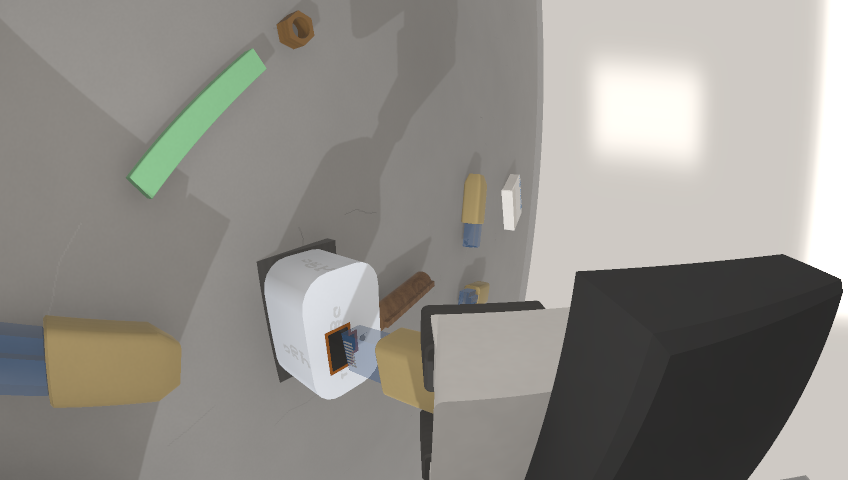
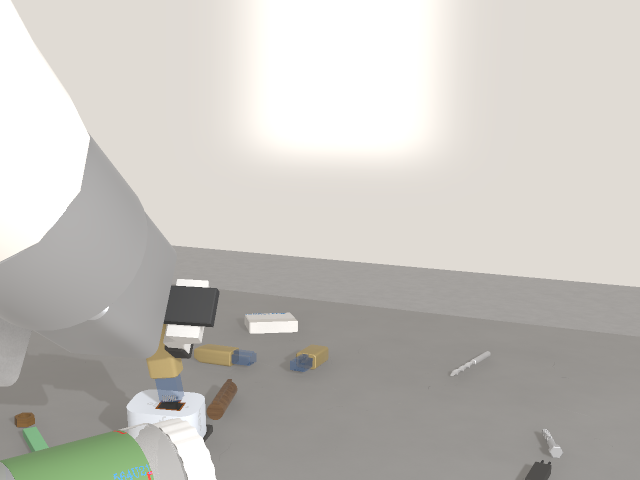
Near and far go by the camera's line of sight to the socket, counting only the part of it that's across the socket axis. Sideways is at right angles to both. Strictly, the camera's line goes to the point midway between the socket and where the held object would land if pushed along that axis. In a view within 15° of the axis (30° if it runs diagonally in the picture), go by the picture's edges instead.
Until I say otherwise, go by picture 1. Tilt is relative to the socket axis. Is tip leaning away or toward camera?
away
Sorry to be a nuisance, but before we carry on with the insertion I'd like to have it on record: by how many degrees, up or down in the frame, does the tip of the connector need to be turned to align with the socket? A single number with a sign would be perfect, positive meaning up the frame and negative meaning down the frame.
+5.5°
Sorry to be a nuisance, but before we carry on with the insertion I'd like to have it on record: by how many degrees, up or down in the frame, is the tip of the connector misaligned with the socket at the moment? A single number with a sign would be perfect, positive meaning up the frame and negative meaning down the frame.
-5.5°
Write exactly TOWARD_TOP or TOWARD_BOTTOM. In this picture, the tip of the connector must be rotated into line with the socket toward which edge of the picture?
TOWARD_TOP
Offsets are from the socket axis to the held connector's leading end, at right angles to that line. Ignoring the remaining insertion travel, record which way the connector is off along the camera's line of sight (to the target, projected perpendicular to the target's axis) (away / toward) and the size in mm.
Away, 2 mm
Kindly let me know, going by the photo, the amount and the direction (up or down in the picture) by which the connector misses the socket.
Up, 2 mm
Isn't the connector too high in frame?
Yes
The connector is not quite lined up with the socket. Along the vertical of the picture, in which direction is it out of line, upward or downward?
Upward
